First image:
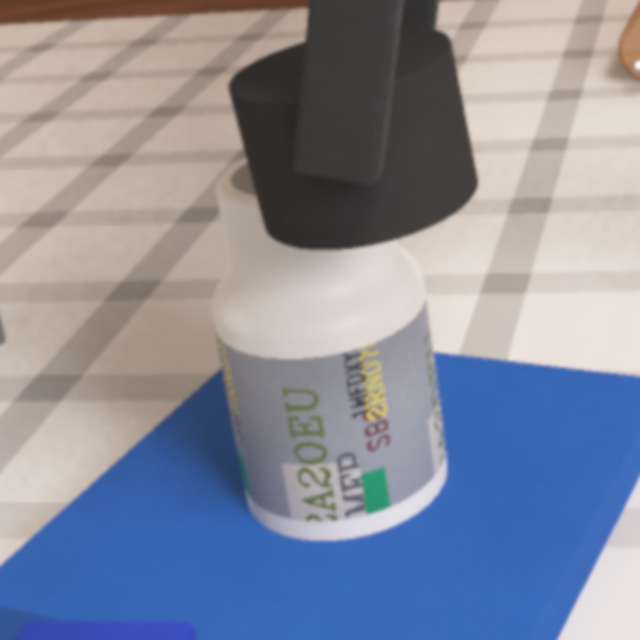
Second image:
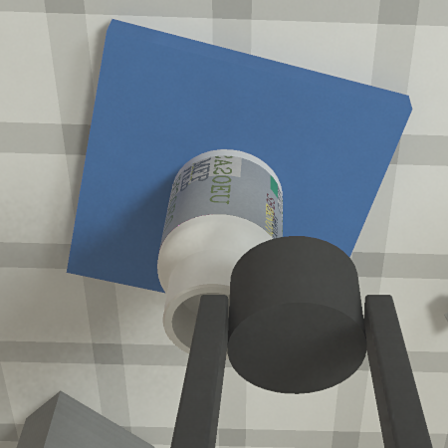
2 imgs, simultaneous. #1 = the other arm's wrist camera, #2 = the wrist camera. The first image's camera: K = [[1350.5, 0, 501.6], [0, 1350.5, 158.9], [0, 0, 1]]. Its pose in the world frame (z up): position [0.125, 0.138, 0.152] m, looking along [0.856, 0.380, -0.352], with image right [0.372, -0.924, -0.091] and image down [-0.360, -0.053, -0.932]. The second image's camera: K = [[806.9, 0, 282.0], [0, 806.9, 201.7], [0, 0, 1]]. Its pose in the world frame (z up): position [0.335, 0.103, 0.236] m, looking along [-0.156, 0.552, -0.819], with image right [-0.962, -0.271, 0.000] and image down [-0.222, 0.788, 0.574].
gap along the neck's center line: 2.5 mm
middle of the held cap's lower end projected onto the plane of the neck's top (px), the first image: (373, 216)
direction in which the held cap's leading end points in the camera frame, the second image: [-0.02, -0.64, 0.77]
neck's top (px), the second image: (214, 324)
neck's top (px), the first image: (299, 170)
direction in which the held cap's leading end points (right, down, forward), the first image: [0.17, 0.92, 0.36]
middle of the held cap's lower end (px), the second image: (294, 282)
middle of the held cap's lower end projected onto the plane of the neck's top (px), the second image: (294, 276)
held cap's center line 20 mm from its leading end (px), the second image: (296, 341)
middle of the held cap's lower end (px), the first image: (371, 202)

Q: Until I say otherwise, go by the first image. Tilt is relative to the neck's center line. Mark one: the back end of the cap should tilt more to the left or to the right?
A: right

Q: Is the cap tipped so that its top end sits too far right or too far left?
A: left

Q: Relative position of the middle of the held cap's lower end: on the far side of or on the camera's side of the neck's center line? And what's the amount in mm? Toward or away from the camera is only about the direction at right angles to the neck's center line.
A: camera's side, 25.8 mm

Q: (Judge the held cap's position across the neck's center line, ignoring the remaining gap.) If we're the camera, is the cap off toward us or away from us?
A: toward us
